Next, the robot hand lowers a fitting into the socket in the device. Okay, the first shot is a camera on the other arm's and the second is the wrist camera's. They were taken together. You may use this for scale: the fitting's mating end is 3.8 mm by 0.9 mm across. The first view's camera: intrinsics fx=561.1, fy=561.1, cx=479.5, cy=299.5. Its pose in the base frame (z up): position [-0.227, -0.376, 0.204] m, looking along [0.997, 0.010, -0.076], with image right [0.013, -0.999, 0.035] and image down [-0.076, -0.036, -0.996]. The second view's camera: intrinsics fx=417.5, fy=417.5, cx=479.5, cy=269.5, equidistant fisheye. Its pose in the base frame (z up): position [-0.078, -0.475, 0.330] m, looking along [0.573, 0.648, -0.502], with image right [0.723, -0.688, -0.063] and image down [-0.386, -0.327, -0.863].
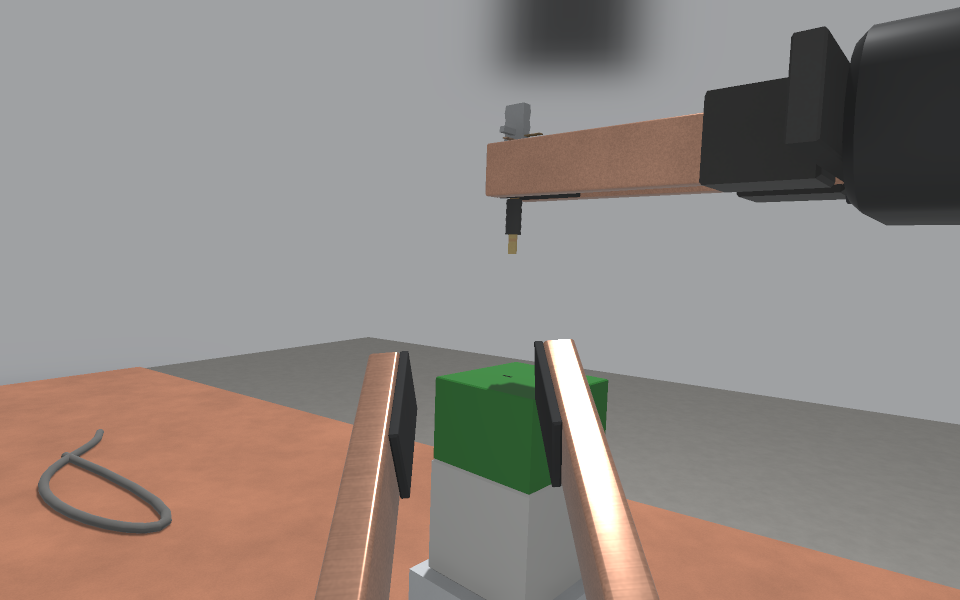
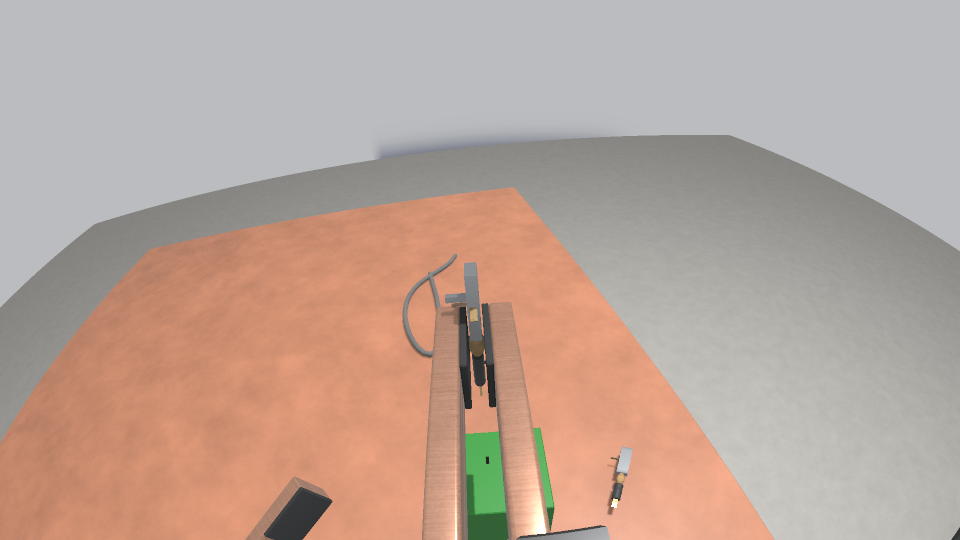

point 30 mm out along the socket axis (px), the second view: (483, 422)
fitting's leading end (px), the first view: (512, 253)
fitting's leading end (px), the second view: (481, 392)
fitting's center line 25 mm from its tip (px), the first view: (514, 190)
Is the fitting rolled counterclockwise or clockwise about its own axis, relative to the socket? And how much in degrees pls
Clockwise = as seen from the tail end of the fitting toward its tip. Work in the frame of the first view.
Unclear from this view: probably between 8° clockwise and 25° counterclockwise. I'd look again from closer, or from another side.
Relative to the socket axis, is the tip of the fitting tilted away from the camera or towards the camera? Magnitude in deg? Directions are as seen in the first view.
0°
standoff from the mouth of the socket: 49 mm
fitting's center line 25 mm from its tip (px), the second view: (477, 346)
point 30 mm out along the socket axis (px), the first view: (510, 302)
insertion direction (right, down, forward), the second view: [0.06, 0.86, 0.50]
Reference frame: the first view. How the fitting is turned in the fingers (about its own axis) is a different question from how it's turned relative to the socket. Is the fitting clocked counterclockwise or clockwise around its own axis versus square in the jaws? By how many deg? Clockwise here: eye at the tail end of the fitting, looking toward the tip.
Unclear from this view: somewhere between 24° clockwise and 9° counterclockwise. A closer look or another angle would help.
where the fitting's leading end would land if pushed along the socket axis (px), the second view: (487, 460)
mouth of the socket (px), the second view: (487, 460)
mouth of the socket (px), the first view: (507, 376)
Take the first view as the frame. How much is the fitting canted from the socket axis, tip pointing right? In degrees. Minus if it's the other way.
0
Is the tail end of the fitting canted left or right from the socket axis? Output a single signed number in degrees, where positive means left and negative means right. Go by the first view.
0
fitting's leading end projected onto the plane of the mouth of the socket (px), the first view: (507, 376)
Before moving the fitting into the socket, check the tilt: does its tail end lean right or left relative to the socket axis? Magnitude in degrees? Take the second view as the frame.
0°
